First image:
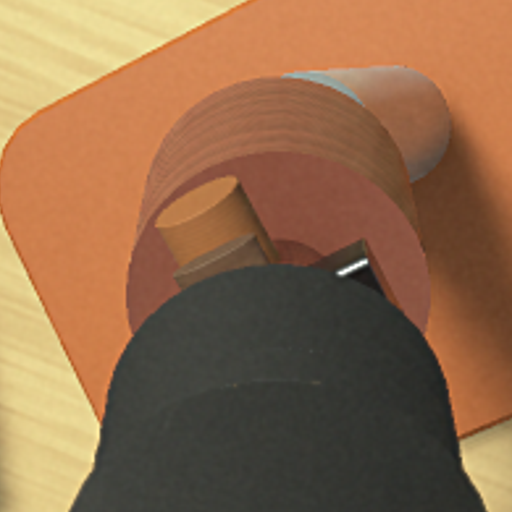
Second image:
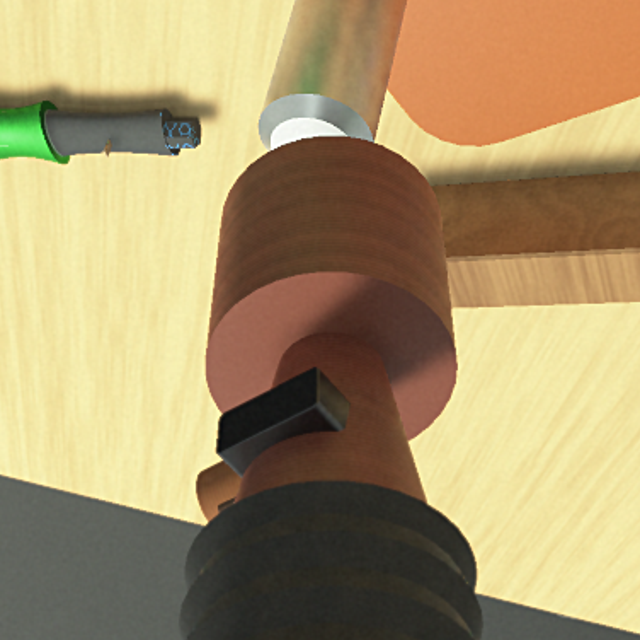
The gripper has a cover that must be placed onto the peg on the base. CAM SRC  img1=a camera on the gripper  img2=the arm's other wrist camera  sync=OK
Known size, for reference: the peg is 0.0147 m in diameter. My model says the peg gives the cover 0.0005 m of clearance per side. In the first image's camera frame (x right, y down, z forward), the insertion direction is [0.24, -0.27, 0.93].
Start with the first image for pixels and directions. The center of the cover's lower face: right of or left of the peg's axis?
Right

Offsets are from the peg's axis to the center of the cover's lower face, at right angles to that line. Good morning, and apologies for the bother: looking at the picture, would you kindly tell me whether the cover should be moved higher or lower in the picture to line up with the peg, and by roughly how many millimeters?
Higher, by 5 mm

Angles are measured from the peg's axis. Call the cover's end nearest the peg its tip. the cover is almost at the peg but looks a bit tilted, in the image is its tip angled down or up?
its tip is angled up.

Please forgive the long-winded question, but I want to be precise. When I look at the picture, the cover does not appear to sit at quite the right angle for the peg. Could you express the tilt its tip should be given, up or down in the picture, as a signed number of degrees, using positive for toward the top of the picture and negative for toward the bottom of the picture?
-13°

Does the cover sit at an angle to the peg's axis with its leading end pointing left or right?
Left
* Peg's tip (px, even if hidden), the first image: (300, 146)
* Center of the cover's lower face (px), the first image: (278, 210)
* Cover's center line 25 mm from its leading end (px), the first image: (278, 301)
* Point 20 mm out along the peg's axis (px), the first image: (249, 157)
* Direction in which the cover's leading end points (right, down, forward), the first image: [0.00, -0.48, 0.87]
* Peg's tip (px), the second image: (312, 148)
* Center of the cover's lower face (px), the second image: (331, 230)
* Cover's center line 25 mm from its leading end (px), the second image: (331, 373)
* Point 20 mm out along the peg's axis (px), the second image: (278, 276)
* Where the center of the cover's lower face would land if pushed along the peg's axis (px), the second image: (352, 142)
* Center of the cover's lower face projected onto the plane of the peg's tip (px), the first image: (311, 199)

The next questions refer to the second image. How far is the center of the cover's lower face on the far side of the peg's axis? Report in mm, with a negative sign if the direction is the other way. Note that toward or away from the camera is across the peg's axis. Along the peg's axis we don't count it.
-3

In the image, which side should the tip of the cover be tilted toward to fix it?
Right
